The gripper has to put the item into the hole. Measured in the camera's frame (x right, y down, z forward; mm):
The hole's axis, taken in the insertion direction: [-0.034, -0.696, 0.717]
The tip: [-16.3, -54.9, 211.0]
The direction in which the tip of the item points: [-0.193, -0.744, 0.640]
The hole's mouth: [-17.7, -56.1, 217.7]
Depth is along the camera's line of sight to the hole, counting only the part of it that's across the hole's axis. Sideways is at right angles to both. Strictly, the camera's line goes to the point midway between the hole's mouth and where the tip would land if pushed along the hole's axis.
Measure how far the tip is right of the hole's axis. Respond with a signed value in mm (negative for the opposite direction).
0.8

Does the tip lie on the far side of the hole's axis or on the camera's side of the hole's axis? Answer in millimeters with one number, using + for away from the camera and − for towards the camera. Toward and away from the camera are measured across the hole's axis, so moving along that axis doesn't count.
-3.9

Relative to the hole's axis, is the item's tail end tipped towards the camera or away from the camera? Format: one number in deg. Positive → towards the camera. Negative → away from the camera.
-4.2

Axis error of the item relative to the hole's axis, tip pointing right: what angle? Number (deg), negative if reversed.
-9.7
